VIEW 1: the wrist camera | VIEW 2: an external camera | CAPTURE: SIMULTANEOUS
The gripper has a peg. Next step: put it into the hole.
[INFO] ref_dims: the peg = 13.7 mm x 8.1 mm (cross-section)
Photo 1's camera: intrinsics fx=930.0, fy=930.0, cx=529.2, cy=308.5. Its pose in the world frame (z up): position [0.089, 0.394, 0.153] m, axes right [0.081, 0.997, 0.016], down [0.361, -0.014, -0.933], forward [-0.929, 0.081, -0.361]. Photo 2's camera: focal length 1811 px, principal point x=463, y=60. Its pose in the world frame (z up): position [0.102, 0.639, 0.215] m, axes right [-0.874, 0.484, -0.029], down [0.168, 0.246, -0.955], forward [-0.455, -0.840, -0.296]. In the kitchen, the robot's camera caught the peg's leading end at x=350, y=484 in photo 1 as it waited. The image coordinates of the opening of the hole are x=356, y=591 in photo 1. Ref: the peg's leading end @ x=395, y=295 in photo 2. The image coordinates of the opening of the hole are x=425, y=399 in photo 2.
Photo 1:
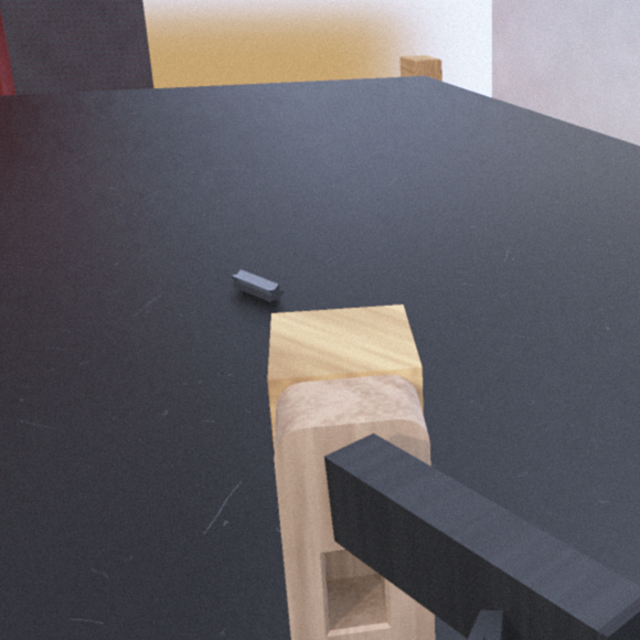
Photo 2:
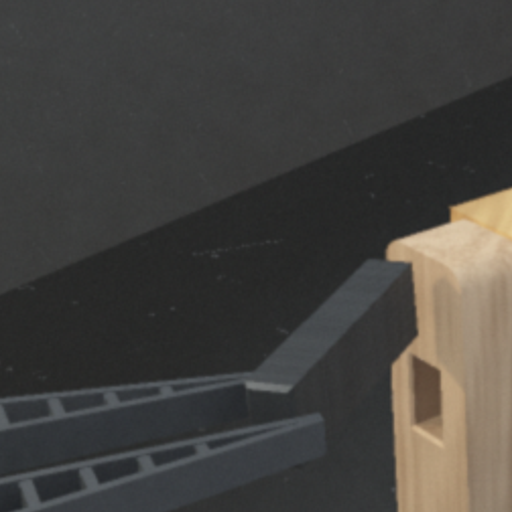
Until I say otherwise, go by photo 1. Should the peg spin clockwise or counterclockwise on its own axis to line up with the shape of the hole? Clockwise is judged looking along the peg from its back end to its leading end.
Clockwise
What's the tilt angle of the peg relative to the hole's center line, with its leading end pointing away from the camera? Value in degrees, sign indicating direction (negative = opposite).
-1
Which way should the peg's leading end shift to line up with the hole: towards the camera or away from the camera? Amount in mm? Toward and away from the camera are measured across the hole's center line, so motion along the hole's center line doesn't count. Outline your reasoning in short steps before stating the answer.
Photo 1: leading end at x=350, y=484, hole at x=356, y=591
Photo 2: leading end at x=395, y=295, hole at x=425, y=399
Let g be the gap along the axis, d the offset away from photo 1's camera, and s the offset to the right in photo 1
s ≈ 0.7 mm
In photo 1 it looks -14.2 mm out along the axis: 0.61 g + 0.79 d = -14.2
In photo 2 it looks -18.6 mm across the axis (down is positive): 0.86 d + 0.52 s = -18.6
Solving: g = 5.3 mm, d = -22.1 mm
Answer: Away, 22.1 mm
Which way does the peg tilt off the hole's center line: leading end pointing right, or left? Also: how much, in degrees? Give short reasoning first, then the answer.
Leading end at x=350, y=484
30 mm back along its center line: x=500, y=583
If it were straight, that would be at x=365, y=629
The difference has a component of 142.1 px right
At about 8.87 px/mm, that's 142.1 / 8.87 = 16.0 mm
Its back end leans asin(16.0 / 30) = 32° that way, so its leading end points left
Answer: Left, 32°
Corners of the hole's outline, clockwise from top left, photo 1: x=324, y=555, x=383, y=548, x=387, y=625, x=330, y=633
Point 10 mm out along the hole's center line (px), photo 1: x=360, y=635
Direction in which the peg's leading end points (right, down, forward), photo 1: [-0.71, -0.26, 0.65]
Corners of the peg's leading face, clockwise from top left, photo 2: x=374, y=261, x=410, y=264, x=415, y=328, x=380, y=325
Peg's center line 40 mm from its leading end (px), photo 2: x=297, y=399
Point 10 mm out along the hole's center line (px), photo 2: x=379, y=417
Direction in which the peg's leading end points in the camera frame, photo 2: [0.34, -0.29, 0.89]
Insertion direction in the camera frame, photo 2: [0.79, -0.20, 0.58]
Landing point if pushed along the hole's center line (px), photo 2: x=420, y=286
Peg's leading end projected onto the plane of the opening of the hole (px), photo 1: x=348, y=464
